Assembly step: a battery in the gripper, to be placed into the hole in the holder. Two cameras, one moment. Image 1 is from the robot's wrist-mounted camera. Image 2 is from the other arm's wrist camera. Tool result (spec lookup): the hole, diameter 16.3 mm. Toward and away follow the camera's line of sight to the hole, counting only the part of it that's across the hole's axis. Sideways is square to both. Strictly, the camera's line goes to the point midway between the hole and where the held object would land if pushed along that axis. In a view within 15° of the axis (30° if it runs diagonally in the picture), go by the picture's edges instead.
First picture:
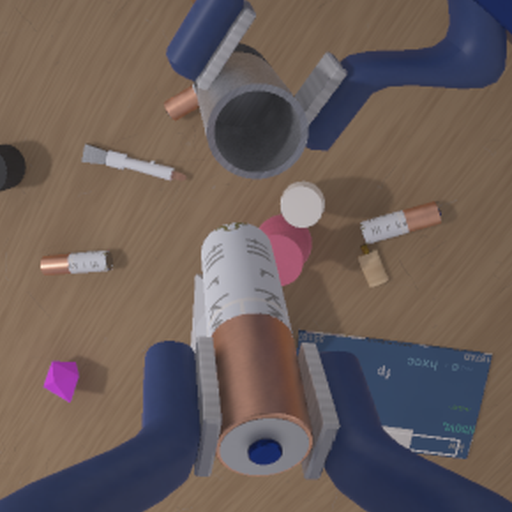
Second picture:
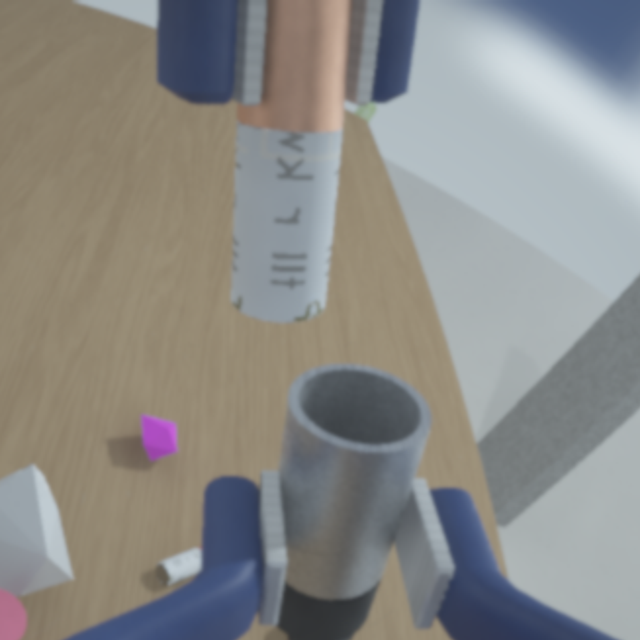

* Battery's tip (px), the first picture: (236, 252)
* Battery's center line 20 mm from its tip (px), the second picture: (286, 178)
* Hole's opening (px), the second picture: (360, 404)
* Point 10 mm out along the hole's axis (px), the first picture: (266, 151)
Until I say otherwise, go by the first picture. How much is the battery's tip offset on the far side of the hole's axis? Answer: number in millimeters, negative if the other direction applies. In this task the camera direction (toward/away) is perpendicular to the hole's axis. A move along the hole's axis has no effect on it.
23
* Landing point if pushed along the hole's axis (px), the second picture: (277, 311)
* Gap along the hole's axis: 1 mm
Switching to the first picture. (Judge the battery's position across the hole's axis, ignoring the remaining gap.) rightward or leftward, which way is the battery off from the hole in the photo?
leftward
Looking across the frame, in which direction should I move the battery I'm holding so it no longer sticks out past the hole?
To the right.
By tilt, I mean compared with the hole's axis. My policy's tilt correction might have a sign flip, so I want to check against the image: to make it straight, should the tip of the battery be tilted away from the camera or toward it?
The tip should be tilted away from the camera.
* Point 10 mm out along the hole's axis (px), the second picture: (374, 339)
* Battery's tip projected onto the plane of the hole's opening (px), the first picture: (235, 248)
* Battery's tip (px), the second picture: (277, 303)
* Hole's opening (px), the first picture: (258, 132)
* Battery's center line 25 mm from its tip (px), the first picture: (249, 333)
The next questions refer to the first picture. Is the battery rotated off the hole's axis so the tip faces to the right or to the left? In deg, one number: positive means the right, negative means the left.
2
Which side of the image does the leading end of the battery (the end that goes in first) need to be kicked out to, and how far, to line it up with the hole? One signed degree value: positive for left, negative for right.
2°
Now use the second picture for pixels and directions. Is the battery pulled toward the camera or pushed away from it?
pushed
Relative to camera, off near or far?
Far
